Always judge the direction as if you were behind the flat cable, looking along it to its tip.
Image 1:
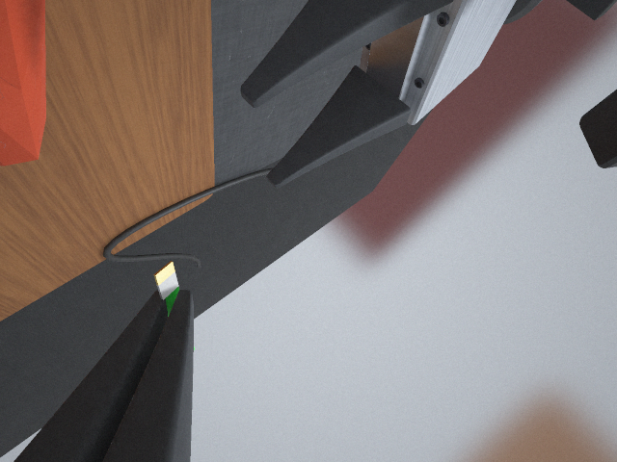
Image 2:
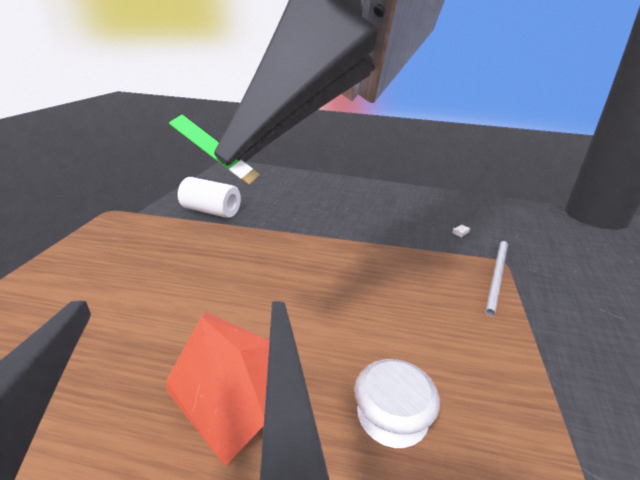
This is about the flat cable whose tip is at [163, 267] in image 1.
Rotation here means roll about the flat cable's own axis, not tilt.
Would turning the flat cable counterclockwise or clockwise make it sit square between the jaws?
clockwise

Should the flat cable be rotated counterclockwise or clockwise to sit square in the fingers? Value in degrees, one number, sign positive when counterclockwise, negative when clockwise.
-28
